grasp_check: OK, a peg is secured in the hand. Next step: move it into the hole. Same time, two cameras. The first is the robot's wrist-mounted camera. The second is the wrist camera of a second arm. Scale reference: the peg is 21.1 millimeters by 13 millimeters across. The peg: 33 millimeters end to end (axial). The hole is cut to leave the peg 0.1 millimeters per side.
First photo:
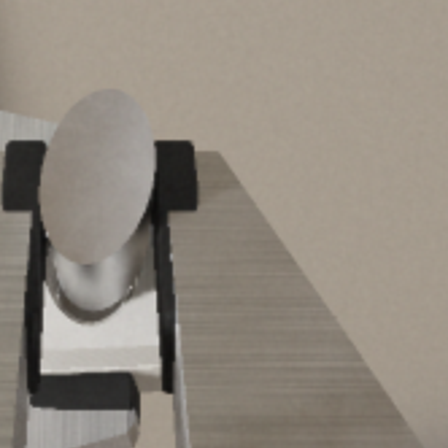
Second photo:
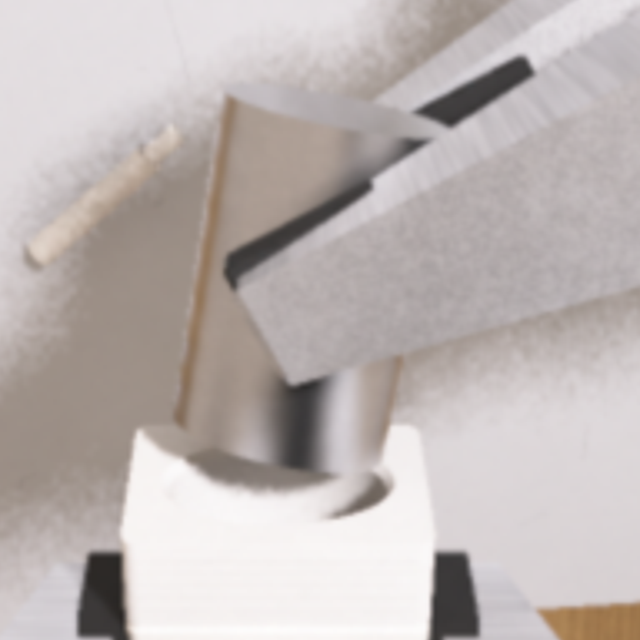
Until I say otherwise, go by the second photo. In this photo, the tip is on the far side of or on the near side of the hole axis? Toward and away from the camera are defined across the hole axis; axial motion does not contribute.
far side
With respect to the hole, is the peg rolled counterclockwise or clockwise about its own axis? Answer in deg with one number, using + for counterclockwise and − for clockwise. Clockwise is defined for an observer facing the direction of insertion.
-13
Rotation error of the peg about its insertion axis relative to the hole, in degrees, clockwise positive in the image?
+13
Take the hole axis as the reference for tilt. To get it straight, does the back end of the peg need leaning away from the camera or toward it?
Toward the camera
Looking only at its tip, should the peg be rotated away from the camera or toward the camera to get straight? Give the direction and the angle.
Away from the camera, 7°
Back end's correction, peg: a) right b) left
b
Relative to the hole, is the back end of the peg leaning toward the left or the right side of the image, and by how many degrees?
Toward the right side, 9 degrees
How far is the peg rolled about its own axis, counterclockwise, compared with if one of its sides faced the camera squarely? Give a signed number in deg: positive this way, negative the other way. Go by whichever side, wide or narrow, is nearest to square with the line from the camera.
-8
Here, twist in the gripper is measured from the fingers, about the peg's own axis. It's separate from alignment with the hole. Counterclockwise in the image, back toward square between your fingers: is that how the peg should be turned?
Yes
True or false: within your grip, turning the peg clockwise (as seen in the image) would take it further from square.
True
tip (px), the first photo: [102, 235]
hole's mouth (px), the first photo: [92, 246]
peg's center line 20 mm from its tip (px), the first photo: [99, 200]
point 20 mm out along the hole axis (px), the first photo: [70, 189]
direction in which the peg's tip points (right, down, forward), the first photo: [0.03, 0.40, 0.91]
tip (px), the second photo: [277, 436]
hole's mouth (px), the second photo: [277, 481]
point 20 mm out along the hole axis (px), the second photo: [277, 297]
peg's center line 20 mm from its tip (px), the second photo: [312, 242]
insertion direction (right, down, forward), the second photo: [0.00, 0.87, 0.49]
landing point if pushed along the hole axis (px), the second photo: [277, 469]
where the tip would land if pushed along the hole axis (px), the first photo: [106, 245]
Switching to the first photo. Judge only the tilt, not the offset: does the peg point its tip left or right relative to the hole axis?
left
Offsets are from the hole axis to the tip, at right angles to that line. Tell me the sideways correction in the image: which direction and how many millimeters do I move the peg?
Left, 2 mm
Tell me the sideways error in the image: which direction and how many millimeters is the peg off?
Right, 2 mm
